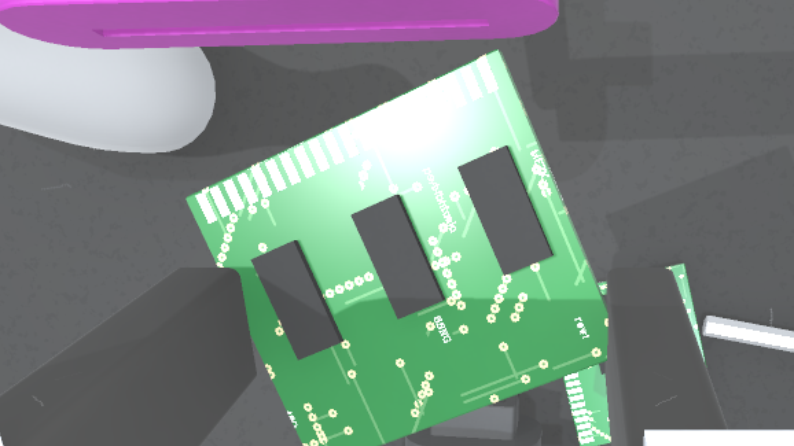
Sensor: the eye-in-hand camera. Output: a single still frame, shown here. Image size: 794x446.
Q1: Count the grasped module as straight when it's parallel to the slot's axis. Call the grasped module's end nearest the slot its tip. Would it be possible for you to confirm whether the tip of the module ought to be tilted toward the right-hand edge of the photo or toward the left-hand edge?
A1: It ought to be tilted toward the right-hand edge.
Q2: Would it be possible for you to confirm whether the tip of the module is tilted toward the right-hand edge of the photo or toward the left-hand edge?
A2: It is tilted toward the left-hand edge.
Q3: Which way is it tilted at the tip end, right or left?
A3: left
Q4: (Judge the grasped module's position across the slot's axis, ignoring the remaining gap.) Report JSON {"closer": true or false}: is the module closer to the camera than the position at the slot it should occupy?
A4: {"closer": false}
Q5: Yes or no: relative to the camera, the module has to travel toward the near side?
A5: Yes
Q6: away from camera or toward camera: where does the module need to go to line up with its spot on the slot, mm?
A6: toward camera, 3.6 mm
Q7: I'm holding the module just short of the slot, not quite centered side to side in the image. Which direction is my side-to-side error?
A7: Rightward.
